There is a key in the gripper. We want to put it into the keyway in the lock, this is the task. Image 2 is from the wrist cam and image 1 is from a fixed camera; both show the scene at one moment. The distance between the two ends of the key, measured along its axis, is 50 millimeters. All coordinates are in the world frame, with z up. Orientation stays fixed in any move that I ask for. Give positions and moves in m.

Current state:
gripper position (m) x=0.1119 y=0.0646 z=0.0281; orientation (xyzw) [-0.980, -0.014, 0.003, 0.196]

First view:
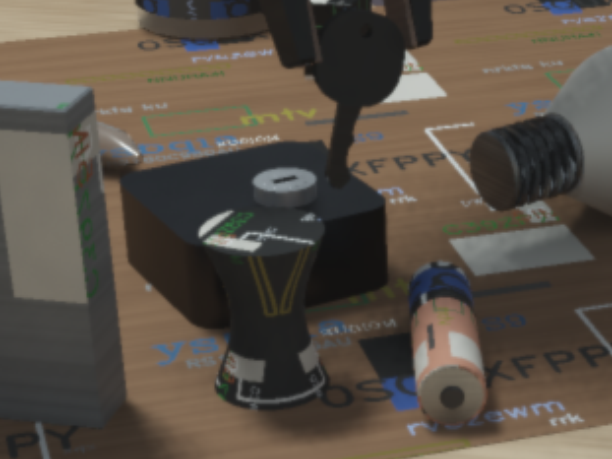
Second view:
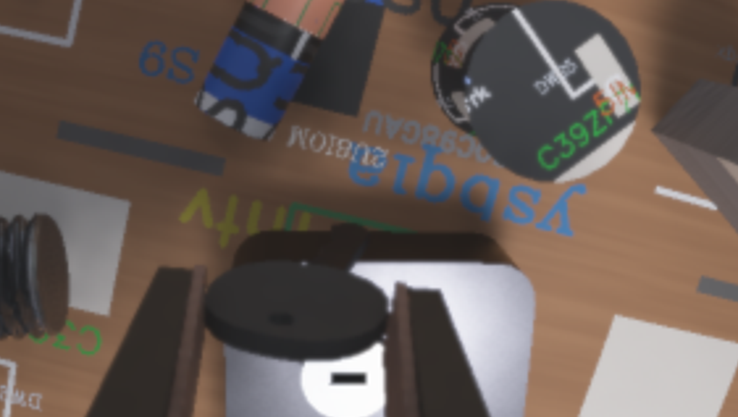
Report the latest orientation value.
[-0.980, -0.014, 0.003, 0.196]

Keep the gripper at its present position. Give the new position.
x=0.1119 y=0.0646 z=0.0281
